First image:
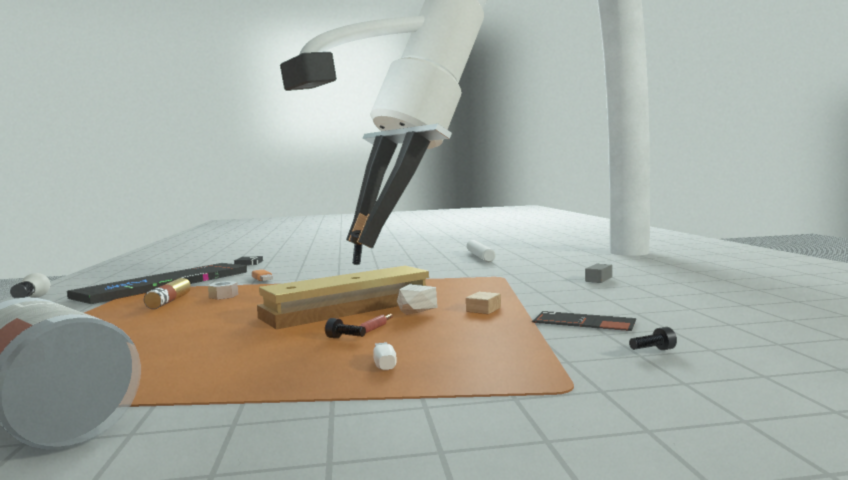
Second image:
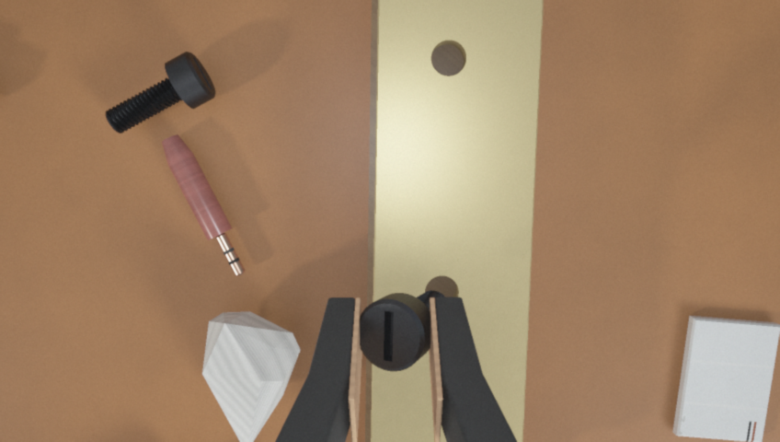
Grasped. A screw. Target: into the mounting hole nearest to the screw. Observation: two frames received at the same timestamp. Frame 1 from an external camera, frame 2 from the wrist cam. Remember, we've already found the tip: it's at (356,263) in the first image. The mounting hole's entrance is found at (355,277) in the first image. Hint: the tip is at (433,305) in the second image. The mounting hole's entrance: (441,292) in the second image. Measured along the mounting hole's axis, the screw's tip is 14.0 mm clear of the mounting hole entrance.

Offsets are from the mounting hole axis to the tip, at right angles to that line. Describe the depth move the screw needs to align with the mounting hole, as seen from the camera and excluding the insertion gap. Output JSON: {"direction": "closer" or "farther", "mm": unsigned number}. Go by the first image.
{"direction": "farther", "mm": 2.7}
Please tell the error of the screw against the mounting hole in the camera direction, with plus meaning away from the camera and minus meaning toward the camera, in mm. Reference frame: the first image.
-2.7 mm
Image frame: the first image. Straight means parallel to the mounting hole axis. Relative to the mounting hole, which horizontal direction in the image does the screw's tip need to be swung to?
Right
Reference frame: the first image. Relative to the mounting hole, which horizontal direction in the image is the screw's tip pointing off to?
Left
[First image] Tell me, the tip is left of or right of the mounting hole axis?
right
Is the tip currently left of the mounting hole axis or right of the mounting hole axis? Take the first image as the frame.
right
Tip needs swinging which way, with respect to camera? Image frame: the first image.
Toward the camera.
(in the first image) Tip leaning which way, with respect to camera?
Away from the camera.
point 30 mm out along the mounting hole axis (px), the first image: (353,245)
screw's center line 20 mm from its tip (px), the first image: (358,243)
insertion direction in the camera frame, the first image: [0.04, 0.99, 0.13]
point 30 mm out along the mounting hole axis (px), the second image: (452,323)
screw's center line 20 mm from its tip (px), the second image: (406,324)
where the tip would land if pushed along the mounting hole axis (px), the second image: (430,292)
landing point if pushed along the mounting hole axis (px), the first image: (357,278)
